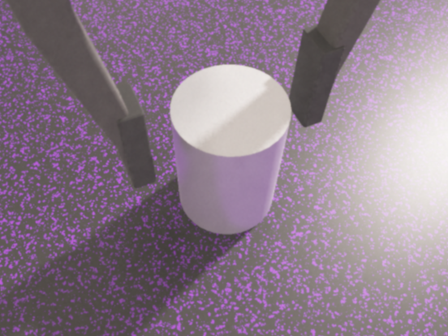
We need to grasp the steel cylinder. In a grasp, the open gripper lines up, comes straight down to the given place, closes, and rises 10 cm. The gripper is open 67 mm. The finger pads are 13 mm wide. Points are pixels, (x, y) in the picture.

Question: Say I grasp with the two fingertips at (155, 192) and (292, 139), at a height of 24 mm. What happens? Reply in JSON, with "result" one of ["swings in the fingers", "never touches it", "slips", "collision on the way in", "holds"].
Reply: {"result": "holds"}
